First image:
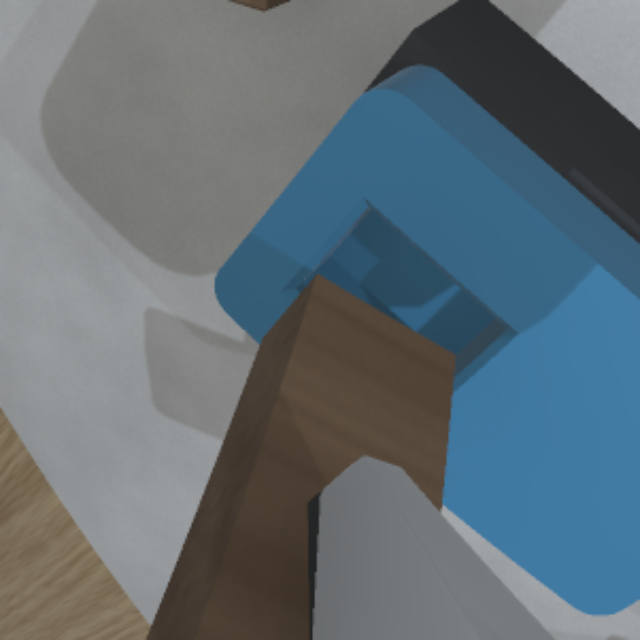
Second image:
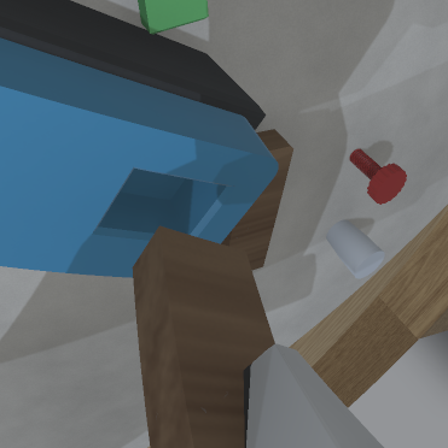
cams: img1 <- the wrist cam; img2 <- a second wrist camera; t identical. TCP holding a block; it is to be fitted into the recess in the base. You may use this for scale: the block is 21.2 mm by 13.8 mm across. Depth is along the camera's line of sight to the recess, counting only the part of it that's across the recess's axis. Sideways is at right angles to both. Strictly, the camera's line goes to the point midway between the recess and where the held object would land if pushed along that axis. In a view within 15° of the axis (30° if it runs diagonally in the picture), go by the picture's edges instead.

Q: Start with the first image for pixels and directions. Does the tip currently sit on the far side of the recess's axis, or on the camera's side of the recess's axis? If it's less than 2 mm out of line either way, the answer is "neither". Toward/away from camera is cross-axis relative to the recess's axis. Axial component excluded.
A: neither
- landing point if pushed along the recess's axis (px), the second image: (168, 214)
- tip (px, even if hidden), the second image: (188, 257)
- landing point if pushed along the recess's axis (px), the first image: (391, 302)
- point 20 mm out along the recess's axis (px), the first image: (342, 381)
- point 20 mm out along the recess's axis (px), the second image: (197, 278)
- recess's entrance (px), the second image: (165, 210)
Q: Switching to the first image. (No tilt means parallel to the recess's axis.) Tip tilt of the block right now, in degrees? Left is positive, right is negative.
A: +16°
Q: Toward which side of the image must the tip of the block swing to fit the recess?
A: Right
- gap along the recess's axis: 13.1 mm
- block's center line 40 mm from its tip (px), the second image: (222, 419)
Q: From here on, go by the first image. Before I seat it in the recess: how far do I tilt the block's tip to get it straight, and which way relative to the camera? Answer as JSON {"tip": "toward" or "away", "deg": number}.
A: {"tip": "away", "deg": 3}
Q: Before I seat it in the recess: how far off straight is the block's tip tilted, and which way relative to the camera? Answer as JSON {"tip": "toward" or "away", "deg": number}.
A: {"tip": "toward", "deg": 3}
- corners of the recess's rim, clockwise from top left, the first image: (365, 209), (505, 333), (421, 408), (291, 292)
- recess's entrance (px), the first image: (394, 313)
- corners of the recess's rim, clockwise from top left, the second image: (136, 172), (229, 189), (190, 240), (99, 231)
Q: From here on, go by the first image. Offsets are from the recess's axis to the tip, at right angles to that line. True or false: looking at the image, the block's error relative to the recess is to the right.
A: False
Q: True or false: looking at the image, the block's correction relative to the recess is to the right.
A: True
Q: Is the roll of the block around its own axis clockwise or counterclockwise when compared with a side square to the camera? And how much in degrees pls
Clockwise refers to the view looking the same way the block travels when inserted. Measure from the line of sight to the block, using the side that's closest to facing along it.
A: clockwise, 24°
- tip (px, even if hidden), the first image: (358, 343)
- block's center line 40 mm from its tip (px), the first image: (298, 594)
